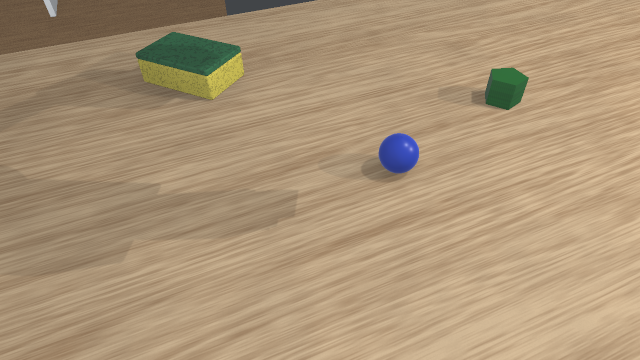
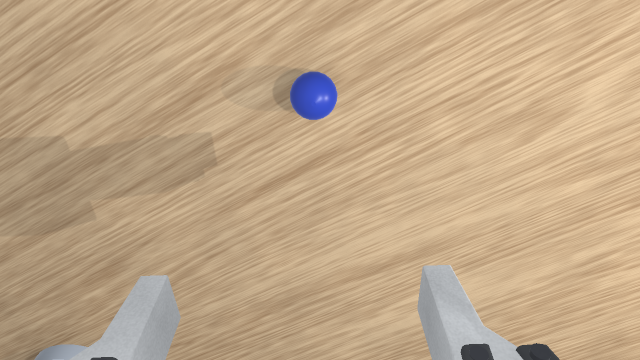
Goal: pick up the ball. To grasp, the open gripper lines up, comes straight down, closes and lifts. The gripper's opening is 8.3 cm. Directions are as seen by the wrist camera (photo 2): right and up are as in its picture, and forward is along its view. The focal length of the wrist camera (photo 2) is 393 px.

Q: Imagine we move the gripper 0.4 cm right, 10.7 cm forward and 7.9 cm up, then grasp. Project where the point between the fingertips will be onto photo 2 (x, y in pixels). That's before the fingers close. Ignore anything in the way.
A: (314, 113)

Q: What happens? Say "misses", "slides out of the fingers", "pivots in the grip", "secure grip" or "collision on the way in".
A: misses

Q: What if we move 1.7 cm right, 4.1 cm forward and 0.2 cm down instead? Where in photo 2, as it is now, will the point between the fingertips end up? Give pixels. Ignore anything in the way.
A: (340, 270)

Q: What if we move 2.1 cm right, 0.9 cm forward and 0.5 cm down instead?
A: (355, 300)

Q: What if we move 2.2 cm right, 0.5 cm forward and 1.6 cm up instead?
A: (361, 242)

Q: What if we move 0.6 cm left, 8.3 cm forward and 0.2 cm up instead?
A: (295, 246)

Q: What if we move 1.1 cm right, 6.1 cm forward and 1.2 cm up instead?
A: (325, 232)

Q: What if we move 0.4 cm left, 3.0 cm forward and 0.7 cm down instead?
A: (292, 289)

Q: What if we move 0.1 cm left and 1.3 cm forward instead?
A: (297, 282)
